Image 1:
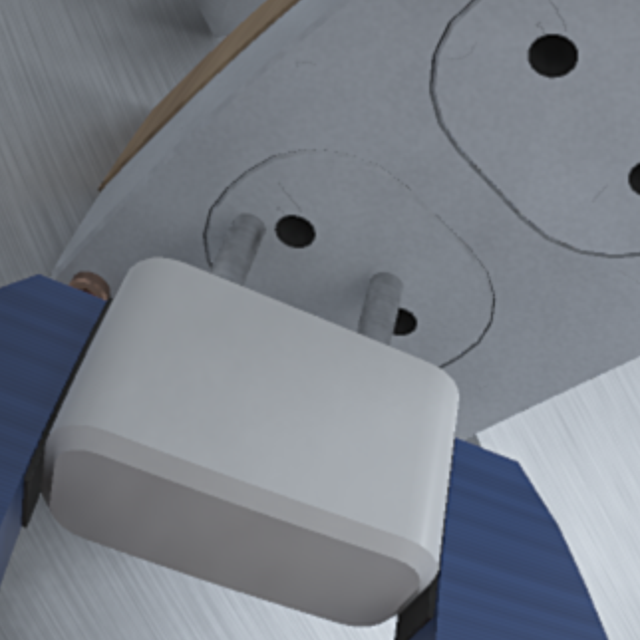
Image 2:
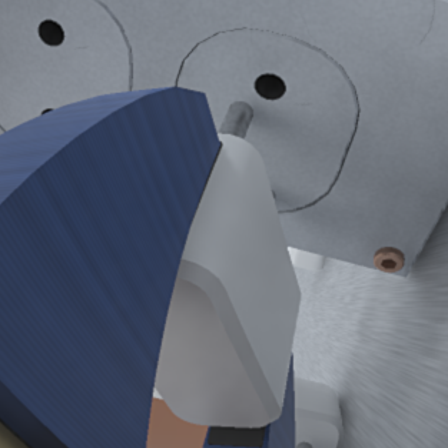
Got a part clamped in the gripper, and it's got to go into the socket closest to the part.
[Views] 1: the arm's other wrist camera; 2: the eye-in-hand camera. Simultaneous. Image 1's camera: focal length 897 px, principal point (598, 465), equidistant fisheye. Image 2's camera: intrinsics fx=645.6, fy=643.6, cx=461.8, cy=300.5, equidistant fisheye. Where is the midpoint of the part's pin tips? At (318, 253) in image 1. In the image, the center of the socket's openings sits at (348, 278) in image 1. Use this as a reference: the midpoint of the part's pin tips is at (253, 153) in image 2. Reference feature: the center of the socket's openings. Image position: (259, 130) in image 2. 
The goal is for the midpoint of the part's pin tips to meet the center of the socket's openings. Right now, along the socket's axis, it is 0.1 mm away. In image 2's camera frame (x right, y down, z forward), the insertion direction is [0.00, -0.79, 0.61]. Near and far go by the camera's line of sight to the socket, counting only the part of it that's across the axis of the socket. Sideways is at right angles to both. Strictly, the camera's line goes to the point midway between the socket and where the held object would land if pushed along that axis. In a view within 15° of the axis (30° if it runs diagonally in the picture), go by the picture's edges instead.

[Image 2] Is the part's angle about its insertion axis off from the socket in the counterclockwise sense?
Yes.

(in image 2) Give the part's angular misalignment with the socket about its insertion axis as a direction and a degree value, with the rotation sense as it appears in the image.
anticlockwise 22.8 deg

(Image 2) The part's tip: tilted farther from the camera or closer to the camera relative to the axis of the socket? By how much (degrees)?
0.0°

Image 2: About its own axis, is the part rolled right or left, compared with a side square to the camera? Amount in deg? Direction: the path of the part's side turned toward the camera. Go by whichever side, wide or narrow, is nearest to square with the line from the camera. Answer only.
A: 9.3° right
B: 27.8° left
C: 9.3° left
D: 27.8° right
B

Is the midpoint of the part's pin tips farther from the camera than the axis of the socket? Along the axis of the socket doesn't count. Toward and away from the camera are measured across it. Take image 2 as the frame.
yes

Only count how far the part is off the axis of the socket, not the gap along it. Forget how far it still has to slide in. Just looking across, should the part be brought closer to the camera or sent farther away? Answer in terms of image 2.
closer

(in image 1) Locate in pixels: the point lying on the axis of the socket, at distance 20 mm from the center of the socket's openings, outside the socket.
(315, 394)

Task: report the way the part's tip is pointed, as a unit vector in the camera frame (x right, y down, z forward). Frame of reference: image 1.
[0.00, -0.79, 0.61]

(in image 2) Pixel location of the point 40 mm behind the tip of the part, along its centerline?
(193, 343)

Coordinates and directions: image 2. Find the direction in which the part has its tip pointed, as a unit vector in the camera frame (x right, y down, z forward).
[0.00, -0.79, 0.61]

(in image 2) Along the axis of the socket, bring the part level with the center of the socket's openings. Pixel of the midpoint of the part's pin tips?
(253, 153)

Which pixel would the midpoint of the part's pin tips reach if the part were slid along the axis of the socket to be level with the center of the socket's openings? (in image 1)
(319, 253)

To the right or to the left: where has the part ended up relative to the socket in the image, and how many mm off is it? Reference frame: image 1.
To the left, 4.5 mm

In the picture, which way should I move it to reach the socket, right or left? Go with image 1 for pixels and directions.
right
